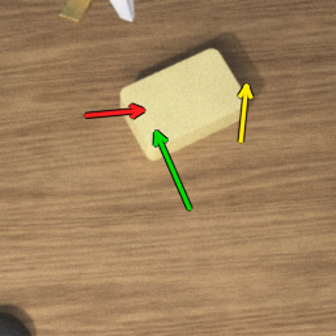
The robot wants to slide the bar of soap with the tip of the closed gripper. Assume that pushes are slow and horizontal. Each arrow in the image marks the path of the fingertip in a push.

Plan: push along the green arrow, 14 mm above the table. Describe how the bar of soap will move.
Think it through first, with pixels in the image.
The push goes from (189, 208) to (156, 132).
In the image, it goes mostly up.
The center of mass is at (182, 104).
The push's line passes left of the center of mass.
Pushing up, left of the center of mass, turns it clockwise.
Answer: It slides, and turns clockwise by about 20° (seen from above).
